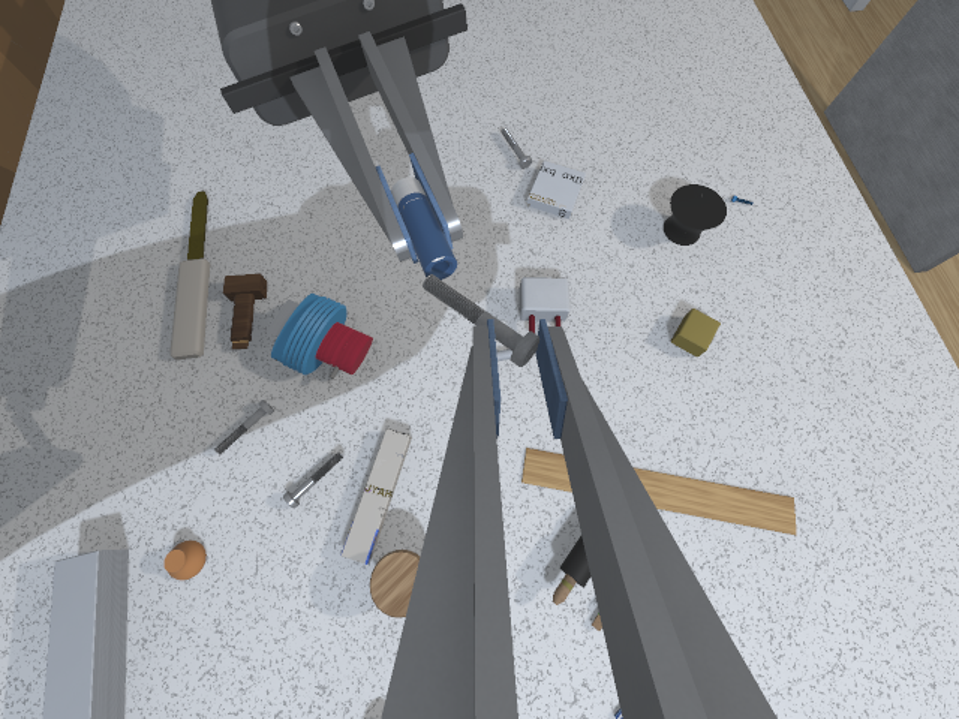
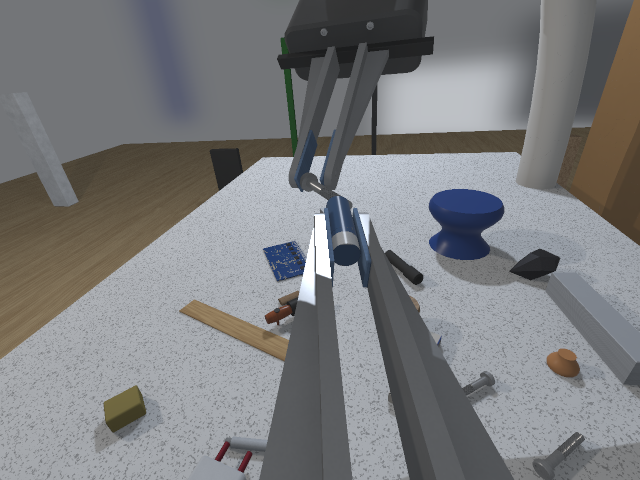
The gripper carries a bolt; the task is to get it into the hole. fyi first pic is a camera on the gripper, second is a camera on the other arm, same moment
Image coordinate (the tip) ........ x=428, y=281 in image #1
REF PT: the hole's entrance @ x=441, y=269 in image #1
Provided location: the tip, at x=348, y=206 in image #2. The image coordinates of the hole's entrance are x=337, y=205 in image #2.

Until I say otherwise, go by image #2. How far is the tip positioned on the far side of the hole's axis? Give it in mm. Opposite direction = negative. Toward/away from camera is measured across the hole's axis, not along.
2.8
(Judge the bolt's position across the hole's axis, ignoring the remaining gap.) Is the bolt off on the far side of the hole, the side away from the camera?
Yes
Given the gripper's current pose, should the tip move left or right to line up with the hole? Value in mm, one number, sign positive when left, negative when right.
5.3
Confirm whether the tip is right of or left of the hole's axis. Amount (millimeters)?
right, 5.3 mm
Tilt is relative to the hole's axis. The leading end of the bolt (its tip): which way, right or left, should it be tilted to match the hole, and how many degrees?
Left, 29.5°
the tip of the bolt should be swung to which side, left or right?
left
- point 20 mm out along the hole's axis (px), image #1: x=462, y=315
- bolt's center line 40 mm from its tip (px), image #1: x=522, y=347
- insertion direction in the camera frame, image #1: [-0.35, -0.82, 0.44]
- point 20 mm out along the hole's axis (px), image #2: x=334, y=188
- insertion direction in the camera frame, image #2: [0.02, 0.57, -0.82]
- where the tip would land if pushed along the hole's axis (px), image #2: x=348, y=208
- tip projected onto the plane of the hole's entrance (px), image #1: x=426, y=278
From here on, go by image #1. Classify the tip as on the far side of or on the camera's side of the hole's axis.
far side
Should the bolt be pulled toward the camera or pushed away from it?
pulled
